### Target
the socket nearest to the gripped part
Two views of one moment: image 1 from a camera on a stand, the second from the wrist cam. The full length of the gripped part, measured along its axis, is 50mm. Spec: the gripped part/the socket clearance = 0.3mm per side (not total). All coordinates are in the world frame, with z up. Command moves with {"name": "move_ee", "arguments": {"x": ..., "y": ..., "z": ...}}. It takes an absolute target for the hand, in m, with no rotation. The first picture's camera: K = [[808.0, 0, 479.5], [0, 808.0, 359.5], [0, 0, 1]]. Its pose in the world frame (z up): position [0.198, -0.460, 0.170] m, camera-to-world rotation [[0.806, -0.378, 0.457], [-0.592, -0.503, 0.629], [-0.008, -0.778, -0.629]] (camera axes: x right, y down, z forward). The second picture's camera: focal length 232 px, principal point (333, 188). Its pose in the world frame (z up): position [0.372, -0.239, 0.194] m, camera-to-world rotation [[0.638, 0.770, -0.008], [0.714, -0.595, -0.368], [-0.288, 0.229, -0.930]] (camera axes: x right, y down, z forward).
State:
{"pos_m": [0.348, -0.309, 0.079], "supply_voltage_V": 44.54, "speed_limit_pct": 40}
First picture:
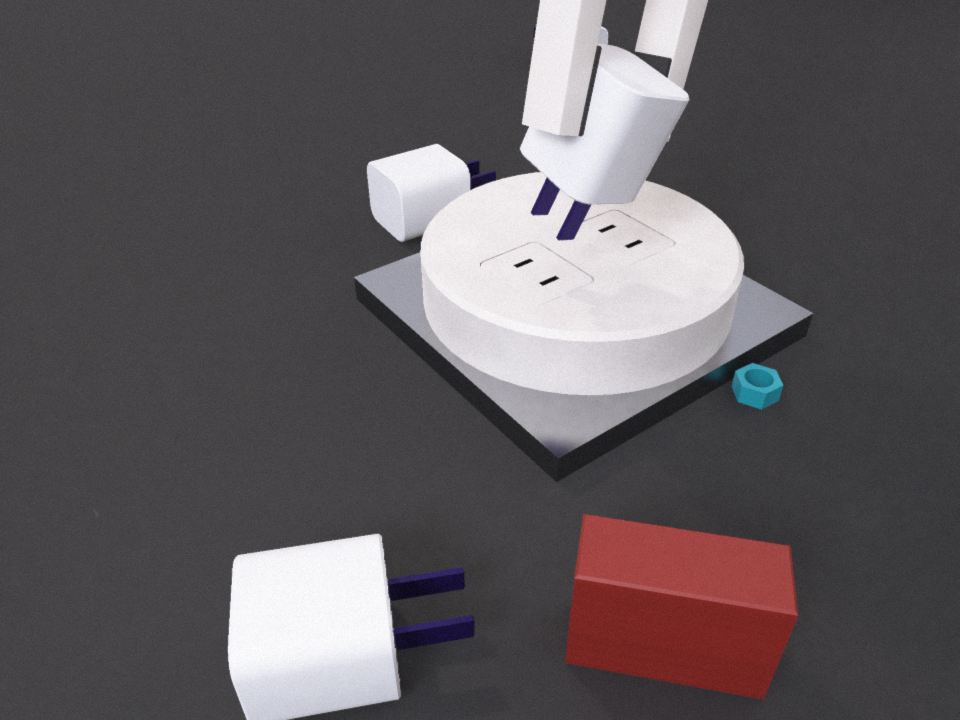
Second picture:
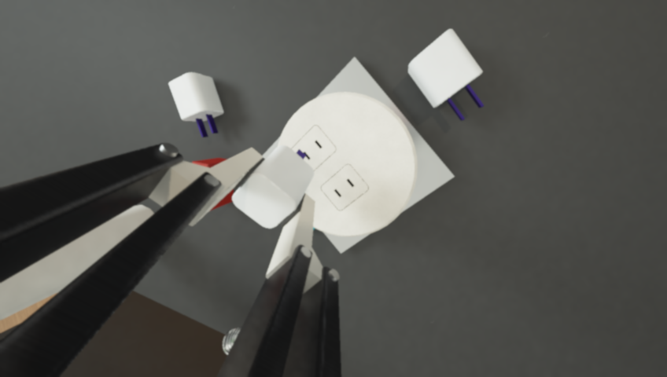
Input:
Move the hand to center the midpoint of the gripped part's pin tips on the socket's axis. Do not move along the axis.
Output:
{"name": "move_ee", "arguments": {"x": 0.348, "y": -0.303, "z": 0.079}}
